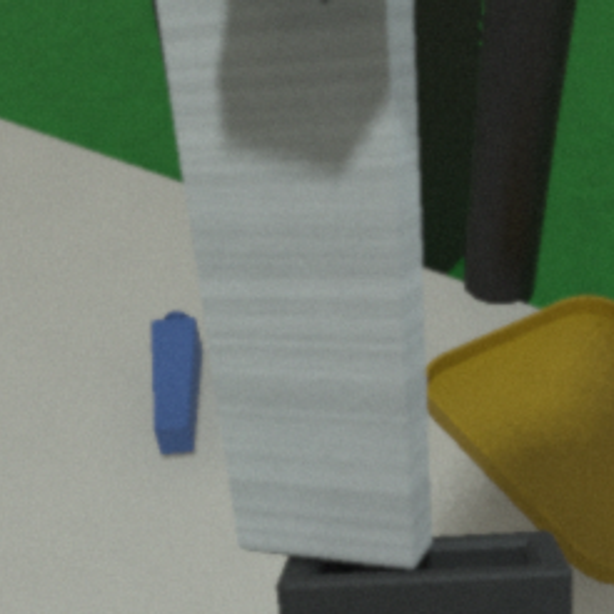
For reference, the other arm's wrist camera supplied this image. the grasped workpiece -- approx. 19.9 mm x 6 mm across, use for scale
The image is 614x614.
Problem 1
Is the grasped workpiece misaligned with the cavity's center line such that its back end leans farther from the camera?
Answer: no
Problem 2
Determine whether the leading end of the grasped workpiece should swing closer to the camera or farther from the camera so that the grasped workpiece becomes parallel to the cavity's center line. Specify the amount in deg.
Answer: 10° closer
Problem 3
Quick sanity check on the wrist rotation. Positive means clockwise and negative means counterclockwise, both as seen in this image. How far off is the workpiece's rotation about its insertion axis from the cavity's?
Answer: 20°
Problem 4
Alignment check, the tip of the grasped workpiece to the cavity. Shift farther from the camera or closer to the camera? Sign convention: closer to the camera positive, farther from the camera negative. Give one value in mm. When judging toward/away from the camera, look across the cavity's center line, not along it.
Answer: +0.3
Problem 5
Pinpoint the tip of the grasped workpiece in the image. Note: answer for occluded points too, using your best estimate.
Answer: [334, 549]
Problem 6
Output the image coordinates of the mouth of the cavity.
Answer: [421, 555]
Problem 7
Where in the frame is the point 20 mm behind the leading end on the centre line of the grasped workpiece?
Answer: [317, 363]
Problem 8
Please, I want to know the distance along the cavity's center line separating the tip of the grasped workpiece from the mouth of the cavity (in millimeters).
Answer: 1.1
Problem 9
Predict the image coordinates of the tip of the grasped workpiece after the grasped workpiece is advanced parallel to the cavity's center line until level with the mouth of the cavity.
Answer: [335, 560]
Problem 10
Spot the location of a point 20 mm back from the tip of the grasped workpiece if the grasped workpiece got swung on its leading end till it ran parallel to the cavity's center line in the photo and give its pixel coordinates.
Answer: [319, 357]
